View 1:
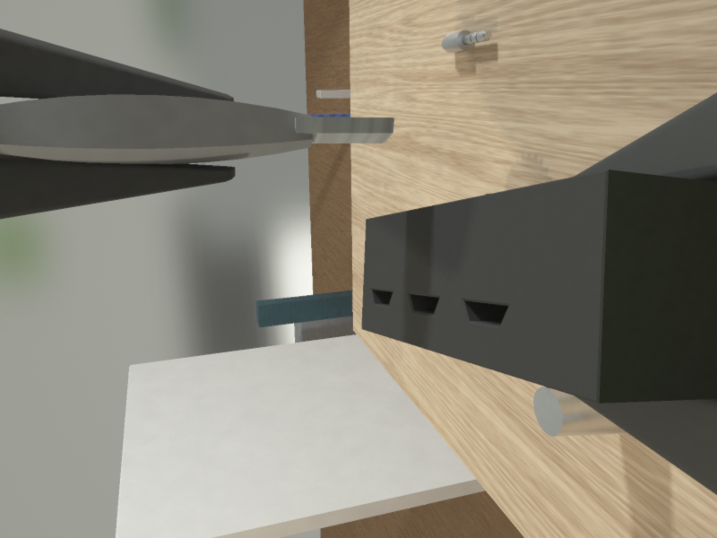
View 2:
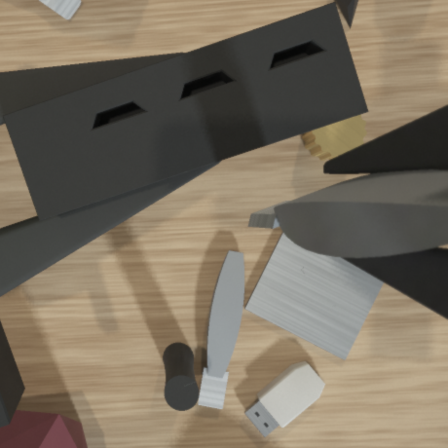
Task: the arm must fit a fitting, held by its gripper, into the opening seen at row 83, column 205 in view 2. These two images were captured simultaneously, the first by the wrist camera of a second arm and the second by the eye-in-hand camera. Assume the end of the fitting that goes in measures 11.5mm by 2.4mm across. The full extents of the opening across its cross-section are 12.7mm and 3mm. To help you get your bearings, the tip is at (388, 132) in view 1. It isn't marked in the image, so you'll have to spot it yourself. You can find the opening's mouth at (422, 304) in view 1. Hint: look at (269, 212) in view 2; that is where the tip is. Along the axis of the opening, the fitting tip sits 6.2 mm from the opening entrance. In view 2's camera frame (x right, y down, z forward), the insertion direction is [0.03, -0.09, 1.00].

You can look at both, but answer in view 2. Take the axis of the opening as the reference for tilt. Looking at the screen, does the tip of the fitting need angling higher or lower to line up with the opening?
Higher
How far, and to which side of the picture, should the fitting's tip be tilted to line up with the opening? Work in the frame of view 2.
8.5° to the right
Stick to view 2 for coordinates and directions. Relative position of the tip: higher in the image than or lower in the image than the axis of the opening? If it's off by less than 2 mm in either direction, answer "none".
Lower
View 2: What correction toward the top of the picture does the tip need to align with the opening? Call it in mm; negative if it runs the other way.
28.0
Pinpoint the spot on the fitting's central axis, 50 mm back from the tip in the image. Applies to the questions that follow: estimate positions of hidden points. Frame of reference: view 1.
(99, 131)
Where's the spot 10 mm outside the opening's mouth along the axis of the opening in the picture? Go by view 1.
(369, 302)
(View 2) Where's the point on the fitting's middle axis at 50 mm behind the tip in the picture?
(382, 212)
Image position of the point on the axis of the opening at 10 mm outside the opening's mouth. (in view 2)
(208, 80)
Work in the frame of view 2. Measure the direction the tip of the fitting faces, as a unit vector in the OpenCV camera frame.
[-0.12, 0.04, 0.99]
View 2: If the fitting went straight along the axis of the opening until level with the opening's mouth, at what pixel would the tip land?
(264, 208)
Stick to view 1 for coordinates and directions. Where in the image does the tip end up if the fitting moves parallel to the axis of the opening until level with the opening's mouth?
(419, 135)
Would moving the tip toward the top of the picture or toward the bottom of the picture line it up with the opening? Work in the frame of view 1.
Down
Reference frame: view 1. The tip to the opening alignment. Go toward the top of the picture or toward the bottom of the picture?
Down
